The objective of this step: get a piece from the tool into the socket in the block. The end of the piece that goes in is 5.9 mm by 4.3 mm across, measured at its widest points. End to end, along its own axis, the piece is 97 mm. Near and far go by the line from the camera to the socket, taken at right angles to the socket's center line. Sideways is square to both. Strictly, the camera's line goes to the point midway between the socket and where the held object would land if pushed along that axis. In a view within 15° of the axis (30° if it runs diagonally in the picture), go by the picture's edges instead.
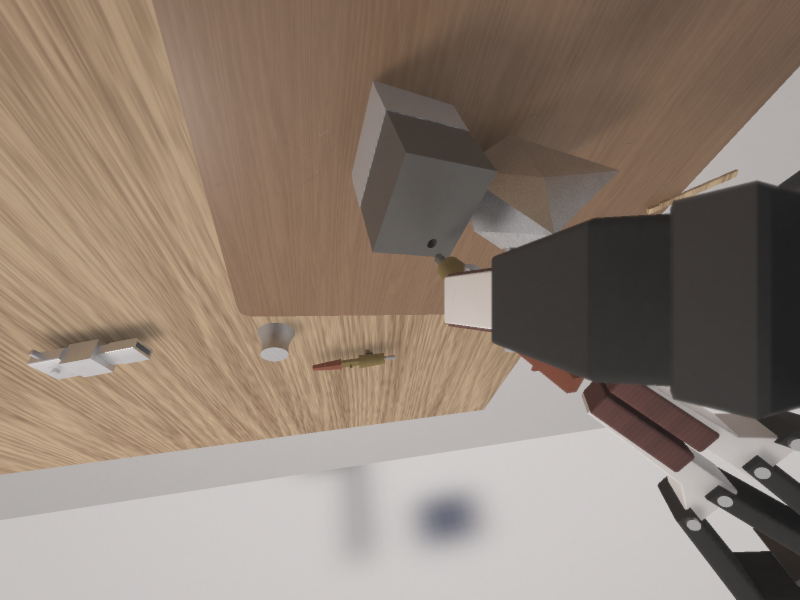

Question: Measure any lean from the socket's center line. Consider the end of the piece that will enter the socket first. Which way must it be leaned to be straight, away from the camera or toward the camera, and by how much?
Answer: Toward the camera, 16°
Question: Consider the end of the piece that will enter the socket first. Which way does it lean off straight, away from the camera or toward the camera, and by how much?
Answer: Away from the camera, 16°
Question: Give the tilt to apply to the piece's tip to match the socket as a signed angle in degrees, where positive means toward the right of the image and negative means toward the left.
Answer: +13°
